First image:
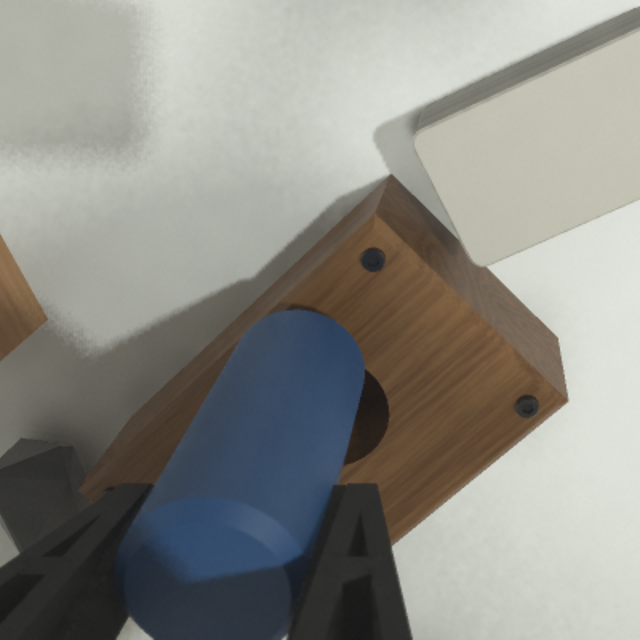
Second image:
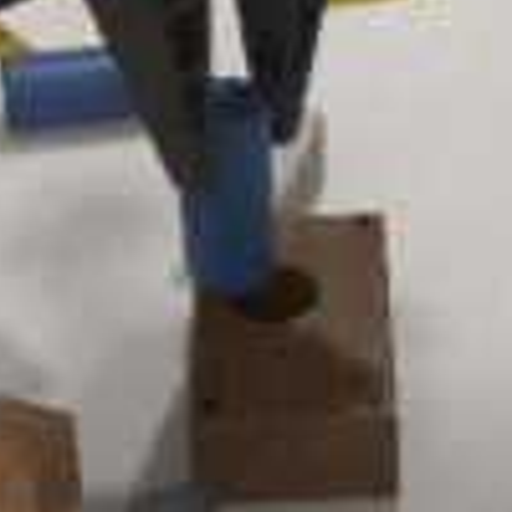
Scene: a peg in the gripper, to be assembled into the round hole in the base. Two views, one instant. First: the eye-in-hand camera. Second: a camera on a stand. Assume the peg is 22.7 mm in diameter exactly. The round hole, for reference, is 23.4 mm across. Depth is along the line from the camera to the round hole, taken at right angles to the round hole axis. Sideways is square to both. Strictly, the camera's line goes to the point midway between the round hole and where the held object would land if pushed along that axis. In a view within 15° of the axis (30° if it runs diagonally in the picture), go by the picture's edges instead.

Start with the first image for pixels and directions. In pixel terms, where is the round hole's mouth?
[325, 412]

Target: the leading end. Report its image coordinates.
[301, 364]

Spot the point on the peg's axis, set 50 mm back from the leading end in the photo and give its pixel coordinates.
[215, 572]

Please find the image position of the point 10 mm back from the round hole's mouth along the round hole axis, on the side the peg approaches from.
[314, 443]

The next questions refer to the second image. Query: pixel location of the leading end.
[231, 268]

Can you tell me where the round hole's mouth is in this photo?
[273, 293]

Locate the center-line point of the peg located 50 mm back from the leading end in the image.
[223, 108]

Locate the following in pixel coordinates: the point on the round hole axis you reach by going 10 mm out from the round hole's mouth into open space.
[271, 262]

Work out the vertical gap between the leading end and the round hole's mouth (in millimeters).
4 mm

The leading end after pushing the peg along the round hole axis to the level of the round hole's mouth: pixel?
[231, 279]

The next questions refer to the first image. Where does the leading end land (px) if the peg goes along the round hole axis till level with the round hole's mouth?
[306, 354]

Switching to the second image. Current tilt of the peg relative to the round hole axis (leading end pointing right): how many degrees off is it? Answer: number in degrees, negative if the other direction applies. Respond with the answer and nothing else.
-1

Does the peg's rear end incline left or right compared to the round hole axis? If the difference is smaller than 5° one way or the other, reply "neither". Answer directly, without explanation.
neither

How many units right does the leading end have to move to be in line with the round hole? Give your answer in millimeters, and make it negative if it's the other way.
10

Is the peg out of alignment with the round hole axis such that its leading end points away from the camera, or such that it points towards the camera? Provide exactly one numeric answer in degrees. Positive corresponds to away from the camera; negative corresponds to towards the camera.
-1

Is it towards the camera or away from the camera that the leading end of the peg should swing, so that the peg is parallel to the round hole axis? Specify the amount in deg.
Away, 1°

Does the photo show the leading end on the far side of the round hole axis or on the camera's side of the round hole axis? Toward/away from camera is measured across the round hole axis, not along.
Far side

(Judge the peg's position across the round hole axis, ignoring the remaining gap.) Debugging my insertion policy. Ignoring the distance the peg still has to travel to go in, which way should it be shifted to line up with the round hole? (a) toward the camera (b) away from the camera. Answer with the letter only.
a

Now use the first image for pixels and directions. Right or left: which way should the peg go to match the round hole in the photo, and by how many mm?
Right, 7 mm

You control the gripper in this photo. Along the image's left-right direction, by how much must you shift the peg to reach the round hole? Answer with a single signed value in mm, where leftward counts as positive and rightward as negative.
-7 mm
